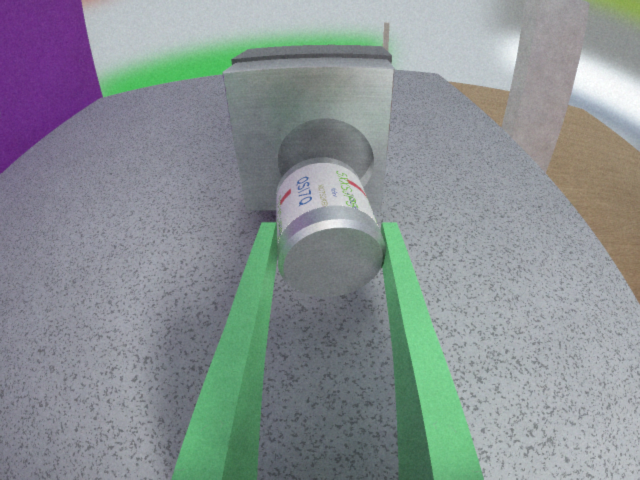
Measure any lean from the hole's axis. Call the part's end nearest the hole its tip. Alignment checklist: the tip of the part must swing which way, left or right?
right

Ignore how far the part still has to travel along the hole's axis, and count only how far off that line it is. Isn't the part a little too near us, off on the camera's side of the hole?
No

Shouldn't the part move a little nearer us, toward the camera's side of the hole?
Yes

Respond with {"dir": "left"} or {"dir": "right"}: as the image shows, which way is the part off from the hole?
{"dir": "left"}

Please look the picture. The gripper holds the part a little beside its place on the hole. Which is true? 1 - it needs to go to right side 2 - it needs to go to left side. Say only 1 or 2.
1

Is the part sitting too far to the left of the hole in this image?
Yes
